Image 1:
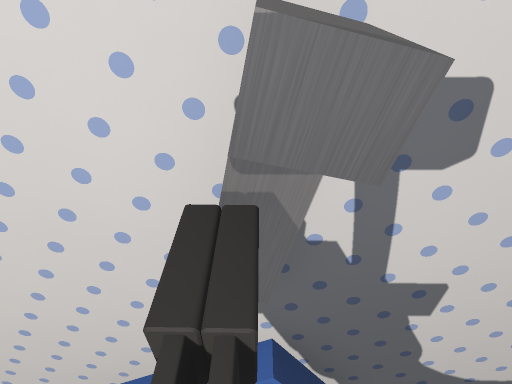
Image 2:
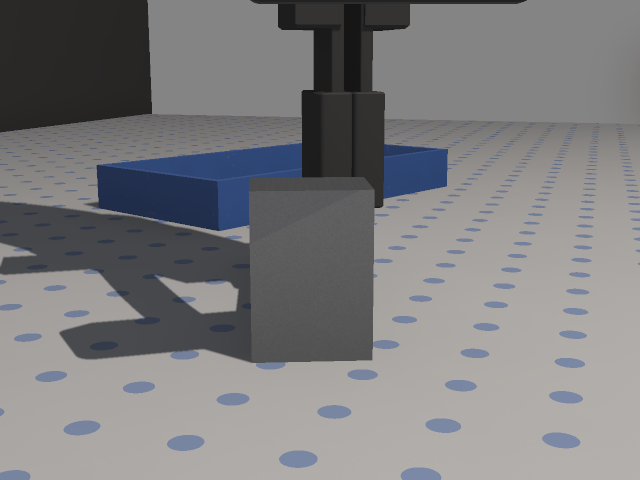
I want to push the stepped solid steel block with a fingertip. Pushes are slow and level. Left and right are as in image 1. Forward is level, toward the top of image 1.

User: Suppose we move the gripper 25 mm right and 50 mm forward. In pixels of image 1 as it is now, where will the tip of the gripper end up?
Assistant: (335, 51)

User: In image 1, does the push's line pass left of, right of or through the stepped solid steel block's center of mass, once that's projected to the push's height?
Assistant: Left of it

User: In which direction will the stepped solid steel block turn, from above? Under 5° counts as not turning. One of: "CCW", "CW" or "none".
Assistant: CW

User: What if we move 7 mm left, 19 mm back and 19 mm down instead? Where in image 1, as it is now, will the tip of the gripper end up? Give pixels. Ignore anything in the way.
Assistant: (214, 234)
